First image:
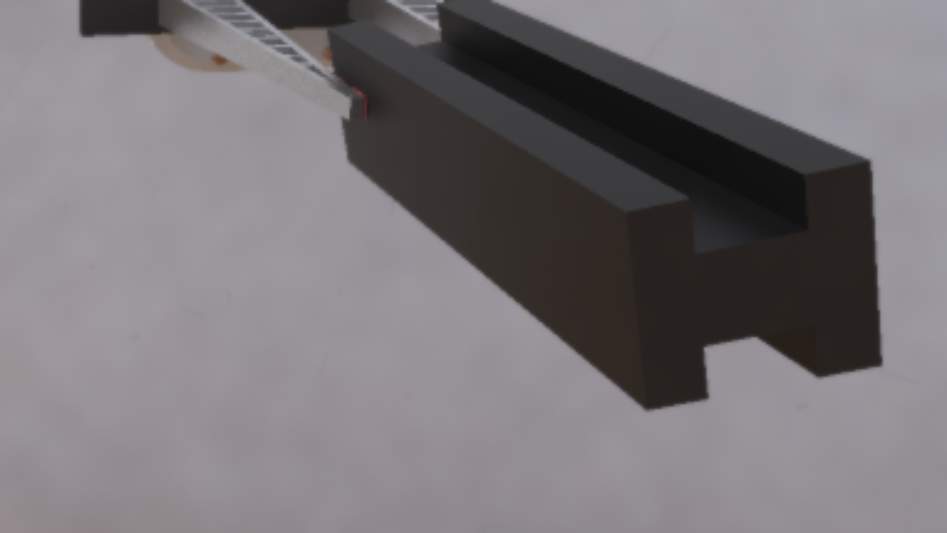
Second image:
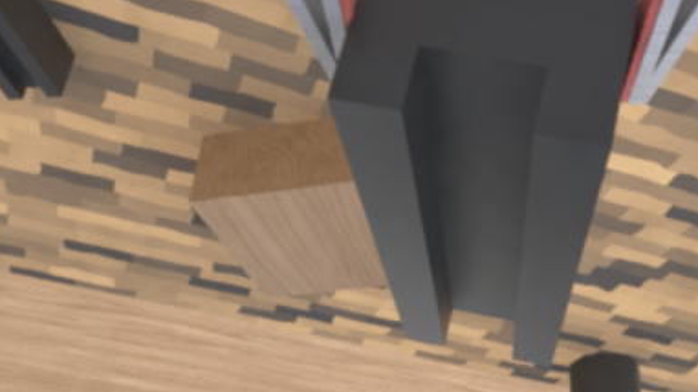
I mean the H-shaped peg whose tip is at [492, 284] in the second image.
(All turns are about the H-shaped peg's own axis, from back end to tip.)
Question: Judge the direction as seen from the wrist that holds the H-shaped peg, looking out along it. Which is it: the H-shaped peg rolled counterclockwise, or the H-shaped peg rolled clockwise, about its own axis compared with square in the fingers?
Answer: clockwise

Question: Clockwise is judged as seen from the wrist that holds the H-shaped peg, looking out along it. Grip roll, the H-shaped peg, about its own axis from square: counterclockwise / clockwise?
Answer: clockwise

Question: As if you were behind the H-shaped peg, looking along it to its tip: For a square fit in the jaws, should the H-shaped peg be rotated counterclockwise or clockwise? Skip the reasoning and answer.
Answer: counterclockwise

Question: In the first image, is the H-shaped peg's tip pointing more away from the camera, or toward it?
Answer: toward
